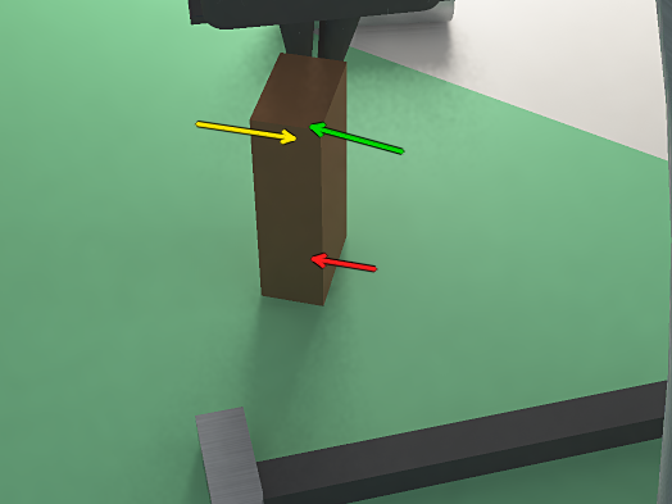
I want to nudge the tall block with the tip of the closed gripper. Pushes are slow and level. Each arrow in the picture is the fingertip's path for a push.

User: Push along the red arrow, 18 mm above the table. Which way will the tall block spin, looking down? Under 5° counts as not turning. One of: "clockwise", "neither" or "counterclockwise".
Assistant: clockwise
